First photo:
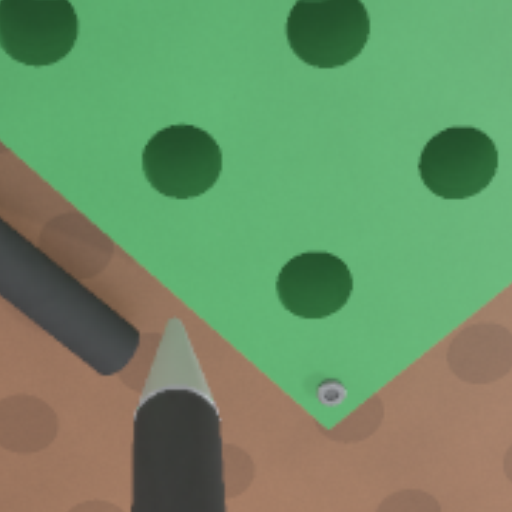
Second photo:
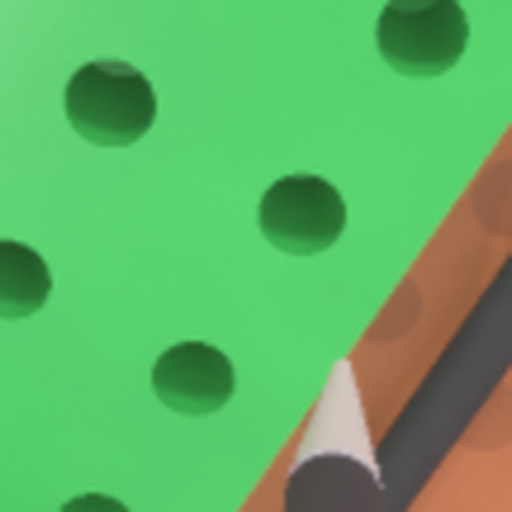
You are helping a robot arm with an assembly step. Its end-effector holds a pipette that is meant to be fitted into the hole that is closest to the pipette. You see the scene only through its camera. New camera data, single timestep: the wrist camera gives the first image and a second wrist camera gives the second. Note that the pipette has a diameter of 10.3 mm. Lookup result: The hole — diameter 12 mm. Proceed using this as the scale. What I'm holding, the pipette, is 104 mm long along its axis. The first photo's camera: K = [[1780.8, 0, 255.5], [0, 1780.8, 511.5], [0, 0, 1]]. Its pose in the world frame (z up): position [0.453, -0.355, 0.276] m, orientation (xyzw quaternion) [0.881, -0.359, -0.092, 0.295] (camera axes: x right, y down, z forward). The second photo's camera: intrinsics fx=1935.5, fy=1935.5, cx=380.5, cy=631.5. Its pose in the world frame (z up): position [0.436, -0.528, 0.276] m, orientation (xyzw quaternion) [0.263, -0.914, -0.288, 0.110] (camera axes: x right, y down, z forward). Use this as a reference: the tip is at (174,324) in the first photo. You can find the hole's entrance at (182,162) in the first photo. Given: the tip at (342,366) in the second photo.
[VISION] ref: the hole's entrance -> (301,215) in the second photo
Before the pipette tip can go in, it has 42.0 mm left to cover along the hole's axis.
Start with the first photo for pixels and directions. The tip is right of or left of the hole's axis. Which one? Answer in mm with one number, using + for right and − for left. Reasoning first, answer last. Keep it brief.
Tip at (174,324), hole at (182,162)
Gap along the axis ≈ 42.0 mm
Pushed straight in, it lands at (171,185)
Its miss has a component of 11.6 px left
Scale that way ≈ 6.68 px/mm
Offset = 11.6 / 6.68 = 1.7 mm
Answer: -1.7

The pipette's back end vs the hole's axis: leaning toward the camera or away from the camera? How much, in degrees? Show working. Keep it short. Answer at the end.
If it were straight, the pipette would be seen about 30° from end-on
It's seen about 26° from end-on
Its back end leans 30 - 26 = 4° toward the camera, so its tip points away from the camera
Answer: 4° toward

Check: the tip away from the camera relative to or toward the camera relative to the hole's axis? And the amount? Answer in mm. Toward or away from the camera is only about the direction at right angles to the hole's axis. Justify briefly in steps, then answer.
The first photo: tip at (174,324), hole at (182,162)
The second photo: tip at (342,366), hole at (301,215)
Let g be the gap along the axis, d the offset away from the first photo's camera, and s the offset to the right in the first photo
s ≈ -1.7 mm
In the first photo it looks 20.9 mm out along the axis: 0.42 g + 0.91 d + 0.01 s = 20.9
In the second photo it looks 17.7 mm out along the axis: 0.4 g - 0.2 d - 0.89 s = 17.7
Solving: g = 42.2 mm, d = 3.5 mm
Answer: 3.5 mm away
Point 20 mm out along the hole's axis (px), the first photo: (184,222)
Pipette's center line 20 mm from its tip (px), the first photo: (176,396)
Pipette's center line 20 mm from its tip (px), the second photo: (335,455)
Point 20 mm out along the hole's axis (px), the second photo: (304,279)
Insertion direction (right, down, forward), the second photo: [-0.05, -0.58, 0.81]
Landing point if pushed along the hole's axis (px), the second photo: (331,220)
